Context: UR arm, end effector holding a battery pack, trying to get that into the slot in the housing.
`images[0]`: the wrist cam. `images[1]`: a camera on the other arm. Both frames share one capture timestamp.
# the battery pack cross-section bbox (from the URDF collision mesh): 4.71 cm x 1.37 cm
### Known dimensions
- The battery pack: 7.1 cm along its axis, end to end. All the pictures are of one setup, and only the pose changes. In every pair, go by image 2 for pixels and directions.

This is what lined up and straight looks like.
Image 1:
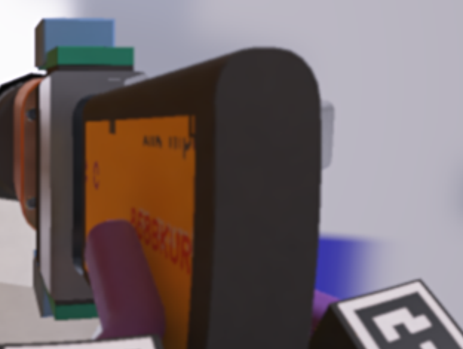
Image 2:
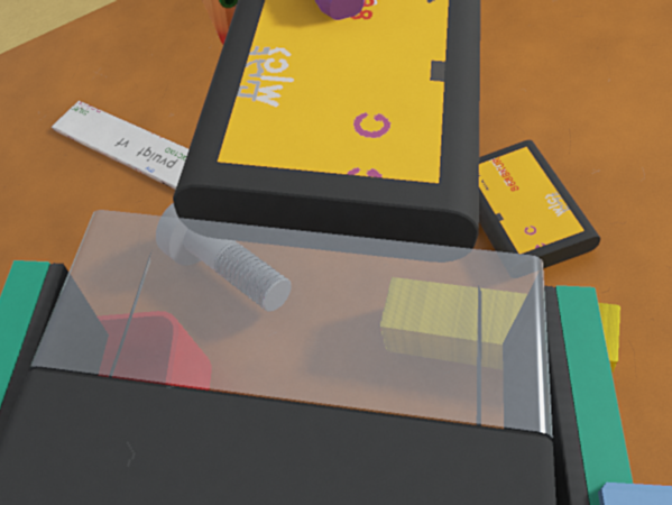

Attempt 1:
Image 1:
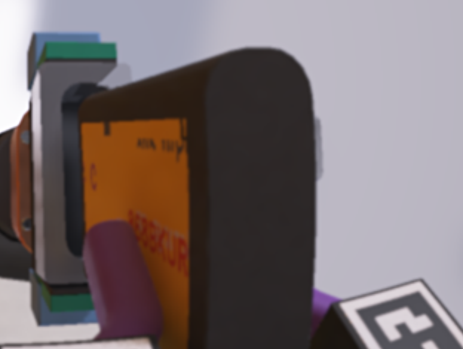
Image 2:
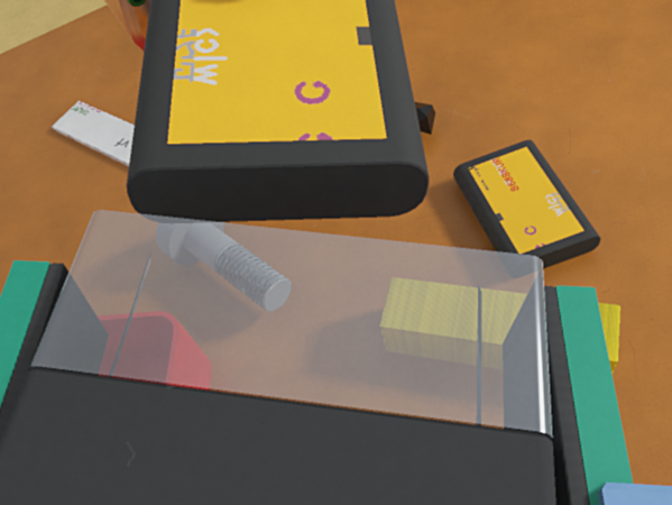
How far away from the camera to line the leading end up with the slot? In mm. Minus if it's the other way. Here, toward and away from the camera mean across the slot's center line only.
0

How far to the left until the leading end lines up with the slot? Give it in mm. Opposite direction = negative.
-7

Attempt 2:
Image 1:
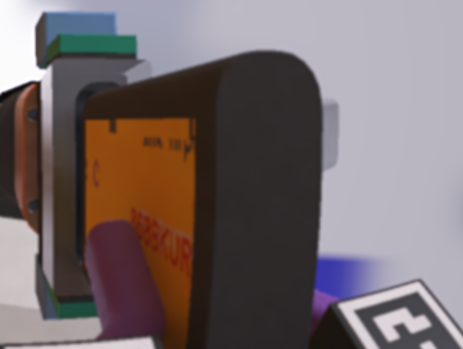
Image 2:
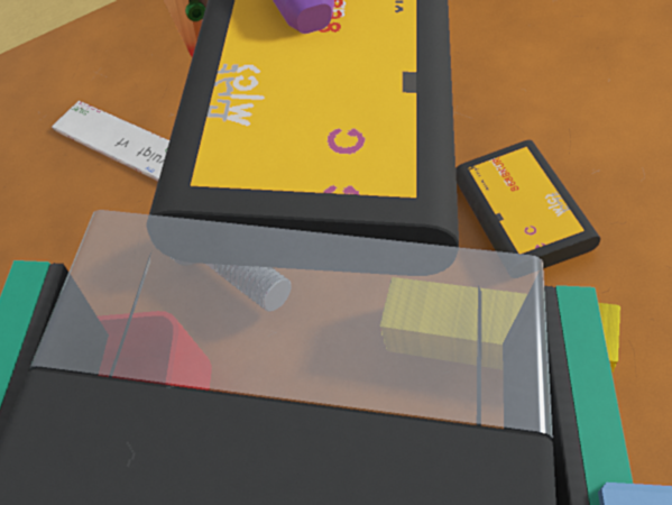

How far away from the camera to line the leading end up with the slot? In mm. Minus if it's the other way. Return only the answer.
0

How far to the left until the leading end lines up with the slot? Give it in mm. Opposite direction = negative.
-3

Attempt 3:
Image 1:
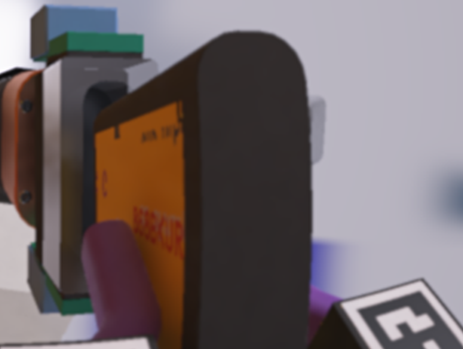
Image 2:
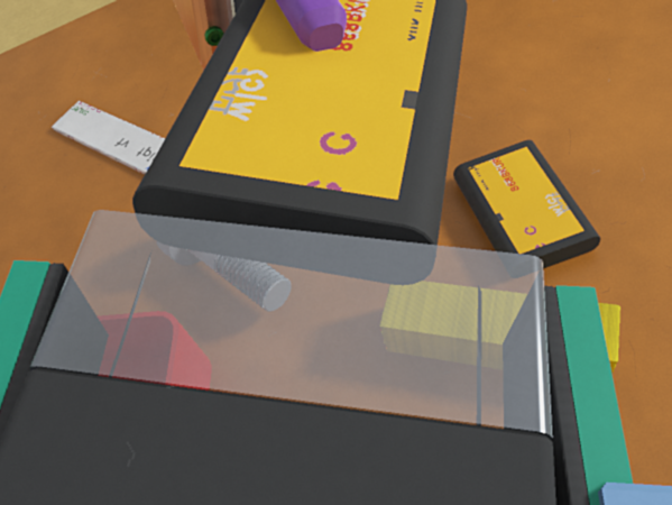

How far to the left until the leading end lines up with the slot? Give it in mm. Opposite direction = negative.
-6

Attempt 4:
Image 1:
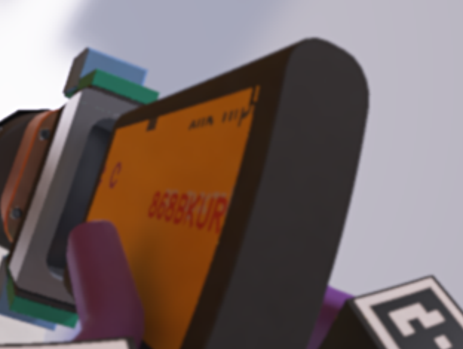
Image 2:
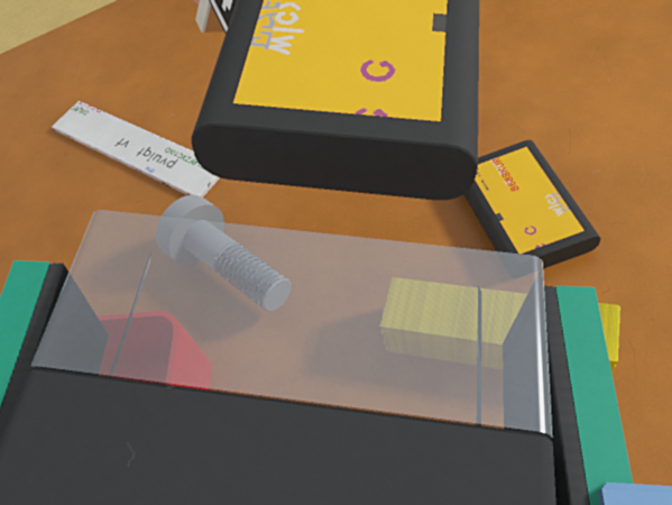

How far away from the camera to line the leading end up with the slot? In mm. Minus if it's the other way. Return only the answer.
0

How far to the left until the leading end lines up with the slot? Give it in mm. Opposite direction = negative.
0
